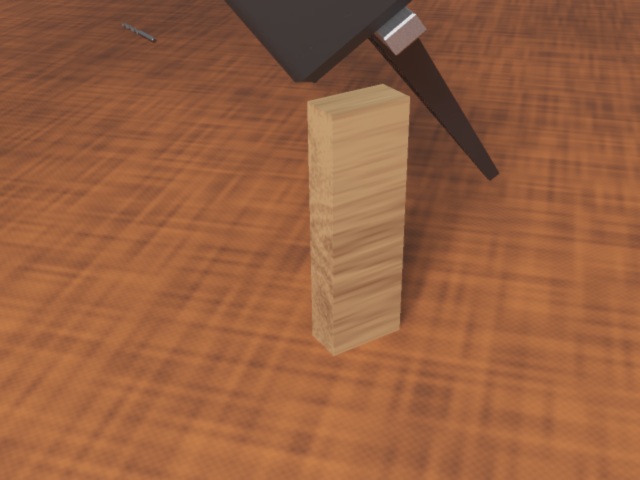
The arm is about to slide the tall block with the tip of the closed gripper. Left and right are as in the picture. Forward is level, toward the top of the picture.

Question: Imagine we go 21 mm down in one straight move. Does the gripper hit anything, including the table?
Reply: Yes
